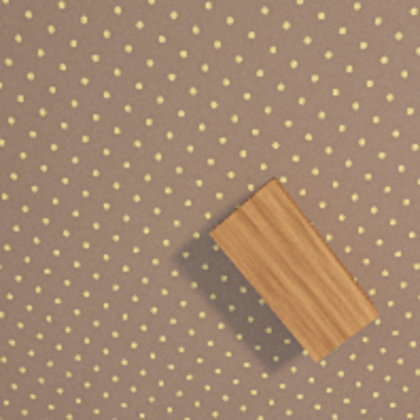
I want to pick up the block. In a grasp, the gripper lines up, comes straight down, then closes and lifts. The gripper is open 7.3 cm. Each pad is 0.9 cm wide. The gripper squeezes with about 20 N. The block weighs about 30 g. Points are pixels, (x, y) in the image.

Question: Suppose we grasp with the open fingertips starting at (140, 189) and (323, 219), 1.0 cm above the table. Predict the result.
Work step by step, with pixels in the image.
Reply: Way in: clear.
The fingers overlap it by 1.4 cm from their tips.
They only catch its edge, so the first finger pushes it aside.
Answer: A finger catches its edge, and pushes it aside.
